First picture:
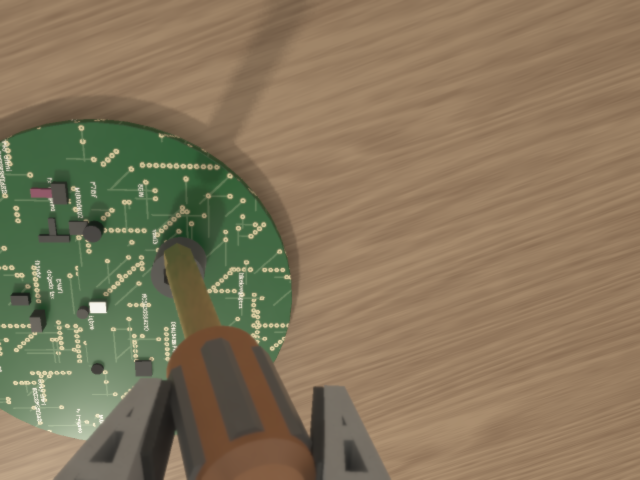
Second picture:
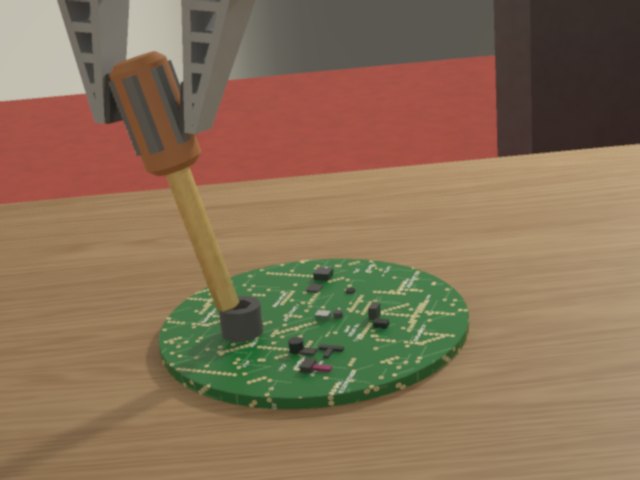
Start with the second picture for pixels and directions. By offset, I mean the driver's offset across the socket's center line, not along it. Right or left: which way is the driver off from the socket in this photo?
It's off to the left.

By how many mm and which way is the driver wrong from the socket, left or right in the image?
4.5 mm left

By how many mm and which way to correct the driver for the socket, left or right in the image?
4.5 mm right

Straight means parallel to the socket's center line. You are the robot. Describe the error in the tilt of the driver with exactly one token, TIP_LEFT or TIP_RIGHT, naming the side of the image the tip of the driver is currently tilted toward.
TIP_RIGHT

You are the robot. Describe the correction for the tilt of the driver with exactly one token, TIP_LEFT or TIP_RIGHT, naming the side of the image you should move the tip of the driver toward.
TIP_LEFT

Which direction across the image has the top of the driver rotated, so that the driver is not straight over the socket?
Left

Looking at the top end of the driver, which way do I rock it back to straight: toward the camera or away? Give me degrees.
Toward the camera, 7°

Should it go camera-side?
No.
